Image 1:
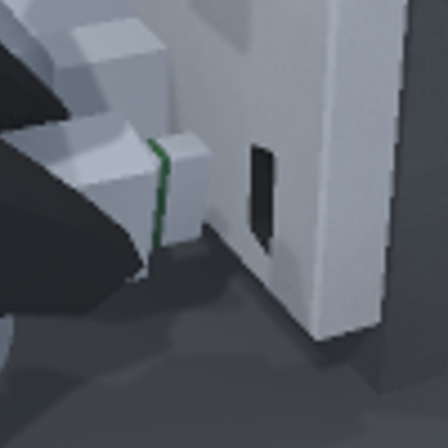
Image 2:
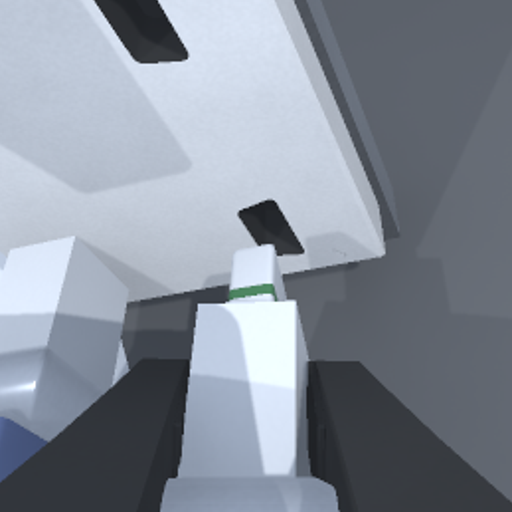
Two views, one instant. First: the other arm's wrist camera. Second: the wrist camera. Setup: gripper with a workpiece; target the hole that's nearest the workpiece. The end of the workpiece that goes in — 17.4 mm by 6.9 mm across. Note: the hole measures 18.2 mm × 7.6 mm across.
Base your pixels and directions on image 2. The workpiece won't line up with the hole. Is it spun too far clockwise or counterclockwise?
It's spun 12° too far clockwise.
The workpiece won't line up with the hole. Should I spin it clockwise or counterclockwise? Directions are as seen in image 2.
Spin it 12° counterclockwise.
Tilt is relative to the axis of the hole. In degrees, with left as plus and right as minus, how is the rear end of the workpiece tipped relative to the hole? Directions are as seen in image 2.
+2°
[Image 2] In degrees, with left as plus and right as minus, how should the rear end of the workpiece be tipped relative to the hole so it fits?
-2°
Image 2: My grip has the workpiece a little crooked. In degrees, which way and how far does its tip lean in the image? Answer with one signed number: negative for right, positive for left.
-2°
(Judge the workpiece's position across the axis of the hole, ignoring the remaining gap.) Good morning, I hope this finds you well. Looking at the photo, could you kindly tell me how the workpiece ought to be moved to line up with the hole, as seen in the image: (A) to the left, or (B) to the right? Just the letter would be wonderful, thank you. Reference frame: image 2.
B
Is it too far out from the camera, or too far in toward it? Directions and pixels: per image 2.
Too far in toward the camera, 5.2 mm.
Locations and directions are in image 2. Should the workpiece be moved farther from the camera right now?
Yes
